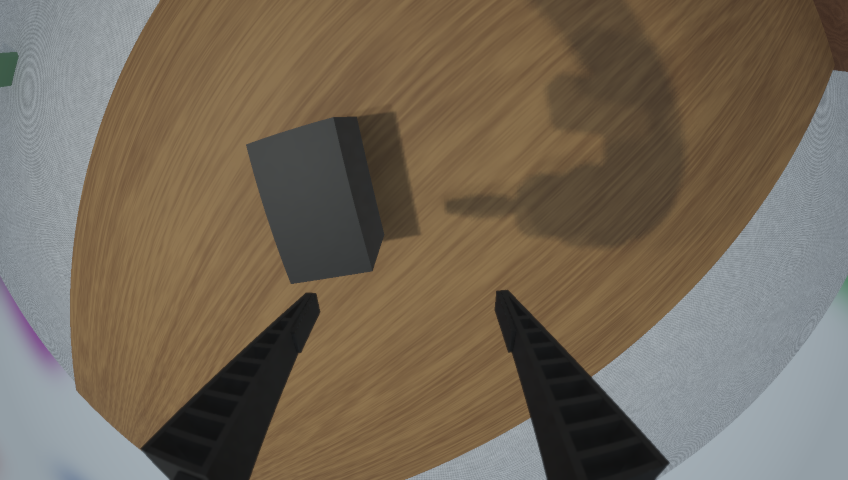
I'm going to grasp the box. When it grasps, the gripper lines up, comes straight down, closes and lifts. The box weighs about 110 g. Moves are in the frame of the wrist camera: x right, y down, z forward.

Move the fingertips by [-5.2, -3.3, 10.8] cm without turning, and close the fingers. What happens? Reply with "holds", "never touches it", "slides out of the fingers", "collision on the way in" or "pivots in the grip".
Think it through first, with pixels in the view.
Open fingertips: [300, 232] and [395, 230]
Their height above the table: 3.2 cm
Way in: a finger hits the box at [281, 257].
Answer: collision on the way in

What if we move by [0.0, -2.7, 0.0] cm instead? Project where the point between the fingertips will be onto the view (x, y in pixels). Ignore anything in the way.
[405, 239]

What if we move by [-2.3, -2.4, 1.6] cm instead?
[357, 244]

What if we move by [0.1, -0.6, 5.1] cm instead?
[412, 275]

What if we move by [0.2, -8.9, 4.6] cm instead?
[414, 132]
